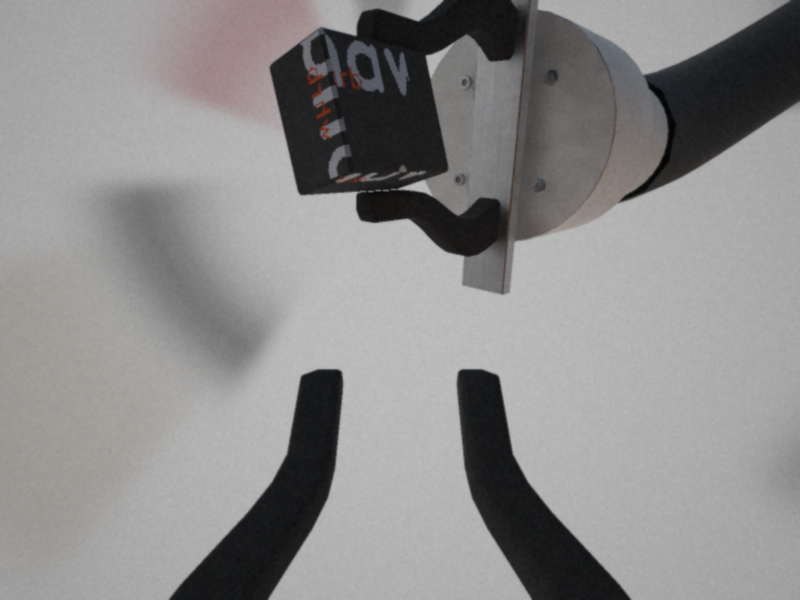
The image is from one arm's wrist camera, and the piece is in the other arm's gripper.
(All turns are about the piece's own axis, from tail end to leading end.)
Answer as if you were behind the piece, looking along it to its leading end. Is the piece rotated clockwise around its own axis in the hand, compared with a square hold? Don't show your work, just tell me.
Yes
